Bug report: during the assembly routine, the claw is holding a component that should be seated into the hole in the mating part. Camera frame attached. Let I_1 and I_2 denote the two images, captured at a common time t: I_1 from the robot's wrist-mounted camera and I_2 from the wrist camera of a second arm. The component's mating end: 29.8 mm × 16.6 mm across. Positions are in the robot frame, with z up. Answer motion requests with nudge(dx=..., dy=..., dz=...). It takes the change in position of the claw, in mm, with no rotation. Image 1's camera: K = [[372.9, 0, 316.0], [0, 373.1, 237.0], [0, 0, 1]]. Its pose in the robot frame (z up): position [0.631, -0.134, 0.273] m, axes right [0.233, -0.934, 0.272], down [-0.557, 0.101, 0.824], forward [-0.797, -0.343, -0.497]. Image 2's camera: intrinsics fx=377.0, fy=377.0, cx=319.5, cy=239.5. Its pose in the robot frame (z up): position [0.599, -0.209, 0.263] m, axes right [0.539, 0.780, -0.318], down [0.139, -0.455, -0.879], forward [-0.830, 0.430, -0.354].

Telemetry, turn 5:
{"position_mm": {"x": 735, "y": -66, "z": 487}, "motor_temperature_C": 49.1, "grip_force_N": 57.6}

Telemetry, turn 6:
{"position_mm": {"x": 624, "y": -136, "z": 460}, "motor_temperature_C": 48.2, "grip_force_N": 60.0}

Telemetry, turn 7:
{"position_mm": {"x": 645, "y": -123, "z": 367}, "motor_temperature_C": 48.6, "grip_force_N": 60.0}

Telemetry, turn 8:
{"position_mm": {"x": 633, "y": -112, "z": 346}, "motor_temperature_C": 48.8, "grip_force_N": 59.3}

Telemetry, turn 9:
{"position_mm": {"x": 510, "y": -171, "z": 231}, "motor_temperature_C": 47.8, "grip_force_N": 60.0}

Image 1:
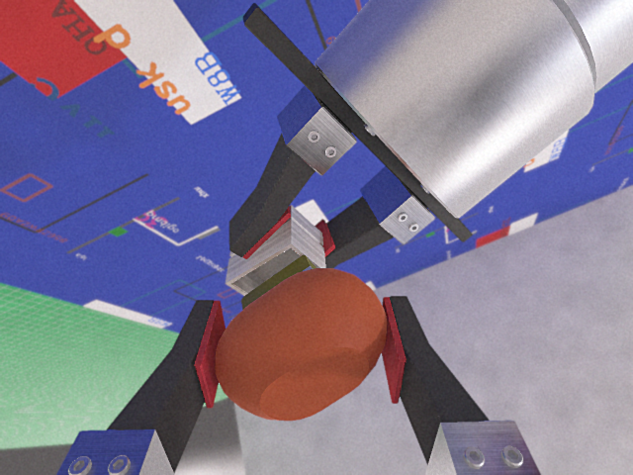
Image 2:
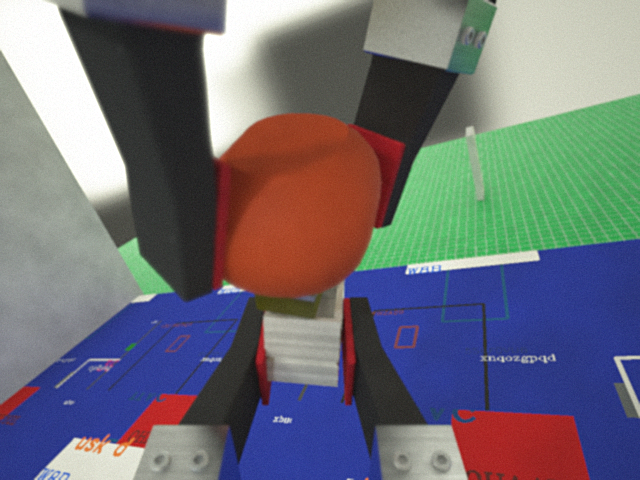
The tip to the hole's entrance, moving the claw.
nudge(dx=-1, dy=2, dz=-5)

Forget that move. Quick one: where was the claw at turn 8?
{"x": 633, "y": -112, "z": 346}

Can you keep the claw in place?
nudge(dx=0, dy=0, dz=0)
